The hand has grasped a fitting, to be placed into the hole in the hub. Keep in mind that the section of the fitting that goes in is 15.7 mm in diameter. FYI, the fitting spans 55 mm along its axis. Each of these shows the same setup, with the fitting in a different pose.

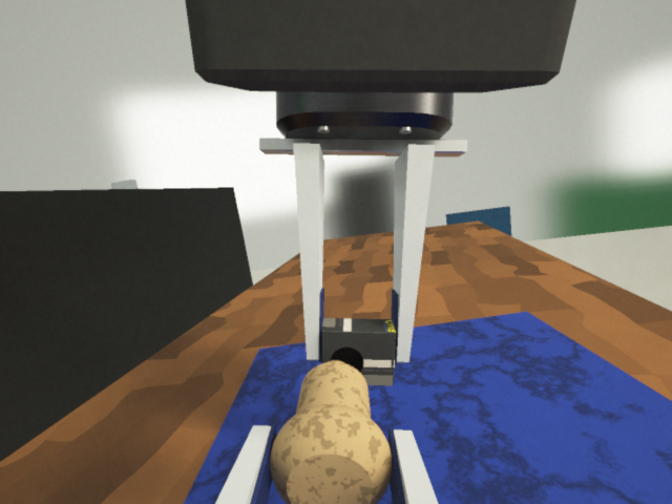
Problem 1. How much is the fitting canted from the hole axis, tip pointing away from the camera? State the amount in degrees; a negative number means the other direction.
-3
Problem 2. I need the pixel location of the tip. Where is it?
(335, 375)

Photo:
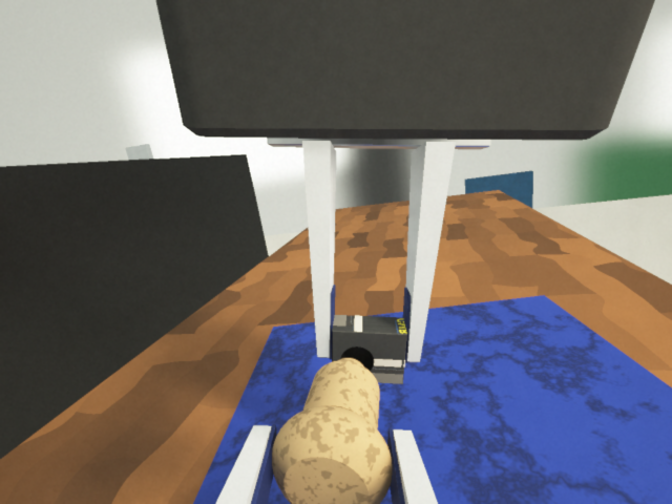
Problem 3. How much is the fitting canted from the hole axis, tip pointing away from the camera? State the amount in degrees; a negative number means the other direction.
0
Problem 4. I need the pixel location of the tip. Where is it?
(349, 372)

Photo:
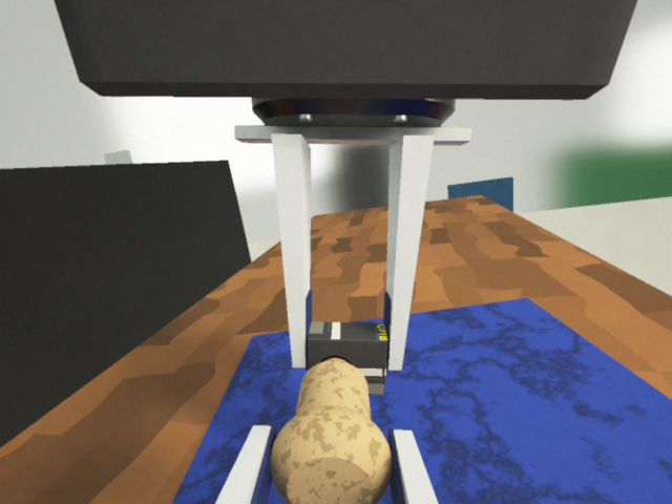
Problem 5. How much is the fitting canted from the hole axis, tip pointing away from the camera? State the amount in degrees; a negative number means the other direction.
0
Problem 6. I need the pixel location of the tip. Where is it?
(335, 372)

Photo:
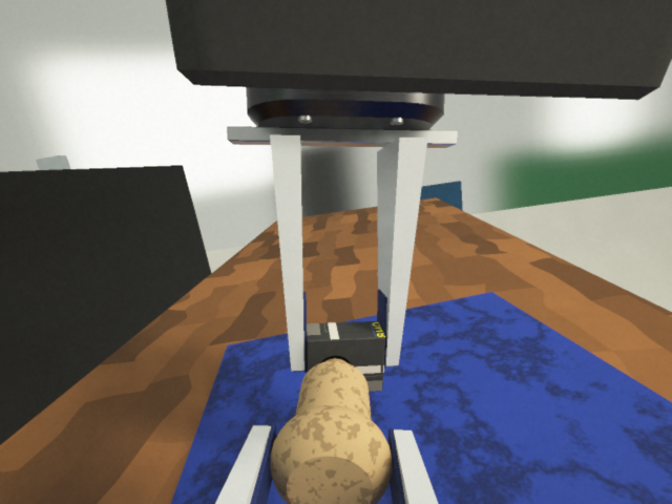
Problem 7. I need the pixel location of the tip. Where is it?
(335, 373)

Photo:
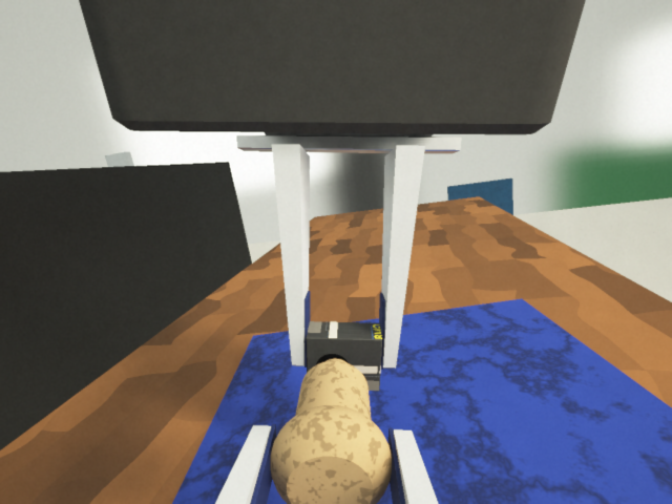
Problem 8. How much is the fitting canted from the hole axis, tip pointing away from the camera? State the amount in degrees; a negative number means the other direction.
0
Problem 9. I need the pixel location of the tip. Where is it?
(335, 373)

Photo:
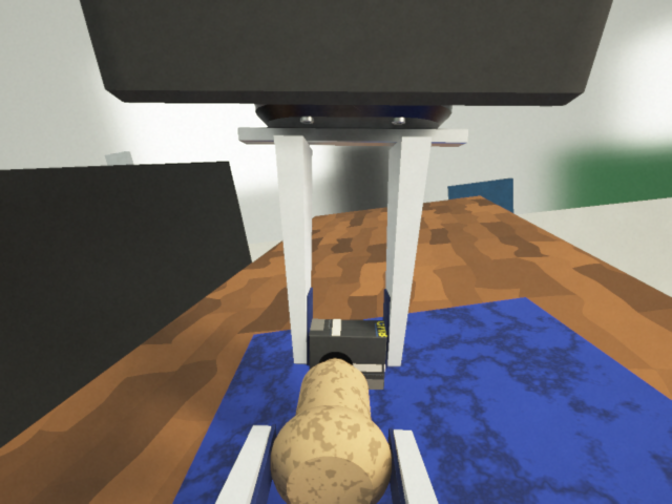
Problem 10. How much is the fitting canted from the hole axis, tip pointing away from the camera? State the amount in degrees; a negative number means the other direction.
0
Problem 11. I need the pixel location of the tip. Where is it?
(335, 373)
